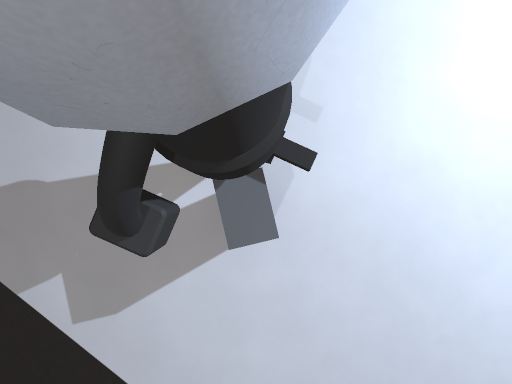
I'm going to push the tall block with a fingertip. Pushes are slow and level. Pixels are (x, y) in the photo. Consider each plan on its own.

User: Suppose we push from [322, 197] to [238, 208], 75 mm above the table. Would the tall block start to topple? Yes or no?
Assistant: Yes

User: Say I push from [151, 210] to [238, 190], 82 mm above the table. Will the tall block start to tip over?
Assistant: Yes
